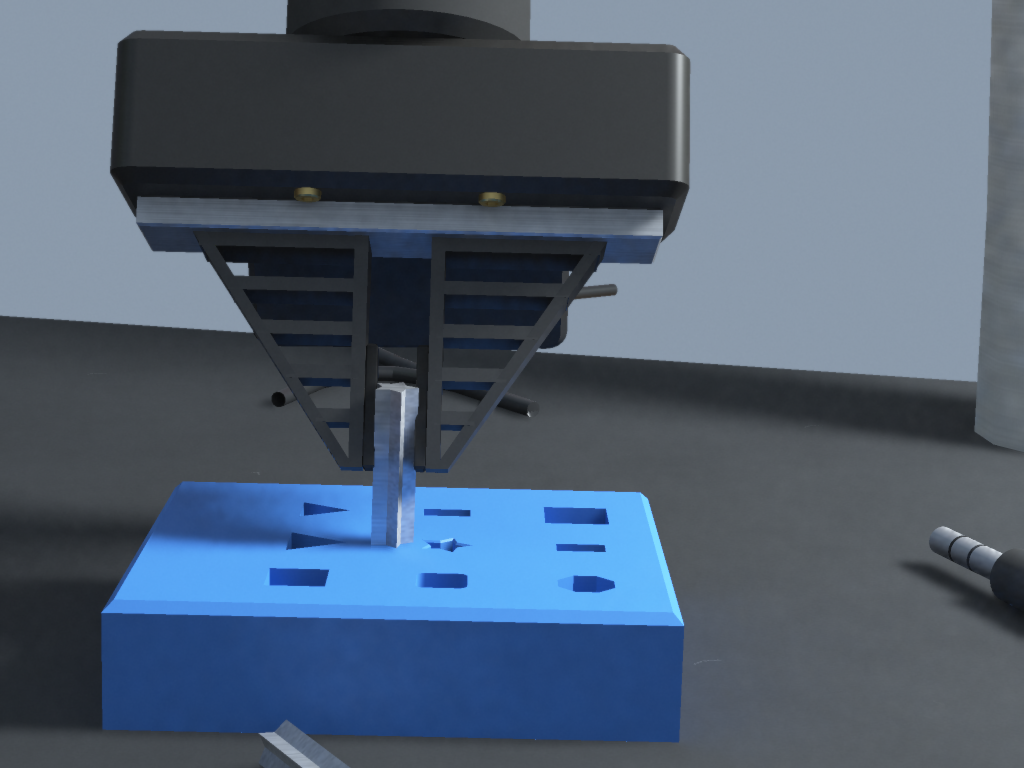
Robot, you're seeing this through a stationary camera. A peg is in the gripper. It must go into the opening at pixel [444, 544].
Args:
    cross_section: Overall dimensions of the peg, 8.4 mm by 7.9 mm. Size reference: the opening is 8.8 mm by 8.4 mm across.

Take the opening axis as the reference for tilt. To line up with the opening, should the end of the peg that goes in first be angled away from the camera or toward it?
toward
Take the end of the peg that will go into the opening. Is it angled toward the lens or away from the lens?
Away from the lens
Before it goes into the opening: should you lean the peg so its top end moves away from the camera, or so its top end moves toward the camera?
away
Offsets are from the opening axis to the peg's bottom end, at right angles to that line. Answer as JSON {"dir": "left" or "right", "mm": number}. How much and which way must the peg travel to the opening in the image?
{"dir": "right", "mm": 10.3}
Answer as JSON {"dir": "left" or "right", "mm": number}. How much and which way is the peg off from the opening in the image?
{"dir": "left", "mm": 10.3}
